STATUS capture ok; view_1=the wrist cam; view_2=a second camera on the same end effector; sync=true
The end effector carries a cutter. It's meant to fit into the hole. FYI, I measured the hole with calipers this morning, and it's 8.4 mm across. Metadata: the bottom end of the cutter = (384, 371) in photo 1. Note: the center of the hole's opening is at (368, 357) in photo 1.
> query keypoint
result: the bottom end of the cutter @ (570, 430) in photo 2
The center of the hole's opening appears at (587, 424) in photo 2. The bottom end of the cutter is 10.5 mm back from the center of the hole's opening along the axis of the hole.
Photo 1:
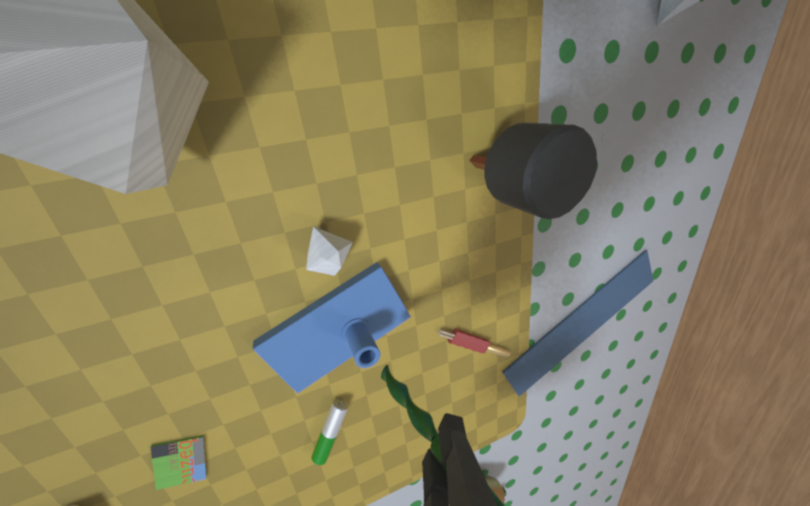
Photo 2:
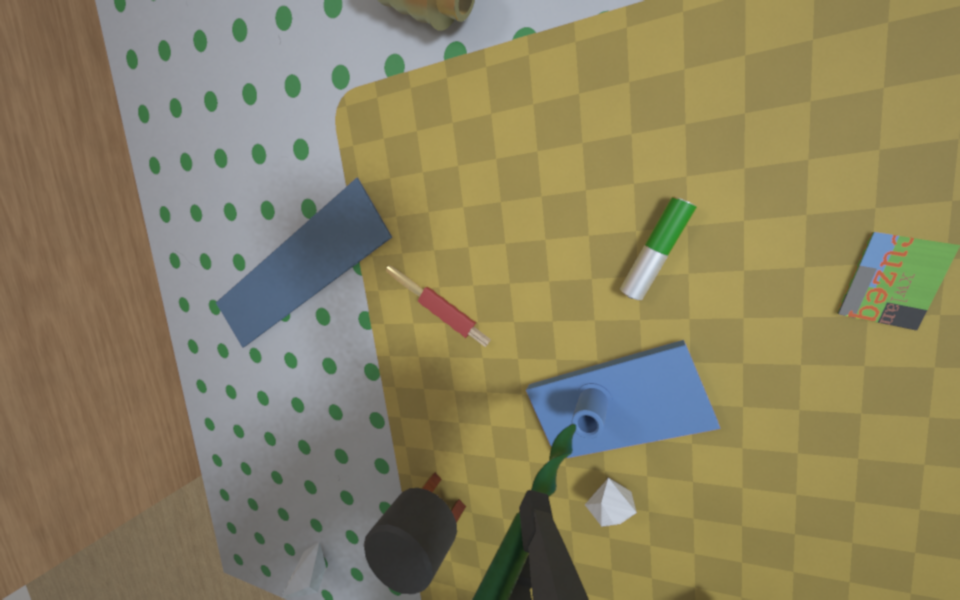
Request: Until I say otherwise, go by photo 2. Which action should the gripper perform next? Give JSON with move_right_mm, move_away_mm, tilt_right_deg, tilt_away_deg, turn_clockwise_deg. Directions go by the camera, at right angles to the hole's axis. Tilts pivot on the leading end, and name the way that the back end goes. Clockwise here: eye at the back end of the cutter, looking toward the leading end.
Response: {"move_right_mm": 5.7, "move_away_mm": 1.2, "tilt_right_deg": 5, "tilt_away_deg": -7, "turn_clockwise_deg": 0}
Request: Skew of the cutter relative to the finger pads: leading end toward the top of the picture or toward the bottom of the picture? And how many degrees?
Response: 11 degrees up
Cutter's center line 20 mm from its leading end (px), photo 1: (403, 396)
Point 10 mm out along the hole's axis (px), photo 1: (373, 370)
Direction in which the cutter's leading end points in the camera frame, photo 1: [-0.46, -0.24, 0.85]
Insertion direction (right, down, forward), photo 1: [-0.37, -0.36, 0.86]
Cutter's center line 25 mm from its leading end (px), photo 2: (551, 471)
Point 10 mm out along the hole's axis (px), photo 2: (583, 437)
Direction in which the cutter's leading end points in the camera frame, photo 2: [0.46, -0.32, 0.83]
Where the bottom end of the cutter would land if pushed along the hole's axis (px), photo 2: (574, 417)
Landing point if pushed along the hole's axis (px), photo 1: (378, 358)
